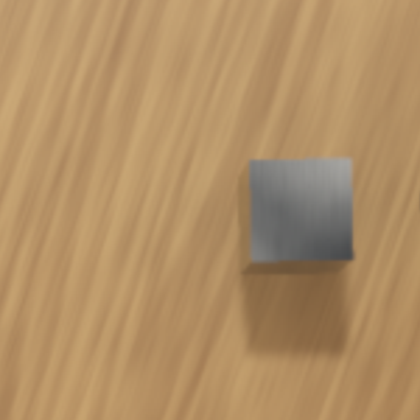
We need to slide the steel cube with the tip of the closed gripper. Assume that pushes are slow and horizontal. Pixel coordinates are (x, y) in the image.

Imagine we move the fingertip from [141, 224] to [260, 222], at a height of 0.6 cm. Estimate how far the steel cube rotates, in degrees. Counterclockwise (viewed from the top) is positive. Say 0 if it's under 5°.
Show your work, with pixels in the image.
In the image, it goes mostly right.
The center of mass is at [294, 217]. Projected to the push's height, it's at [290, 222].
The push's line passes through the center of mass.
Pushing right, through the center of mass, slides it with almost no turn.
Answer: 0
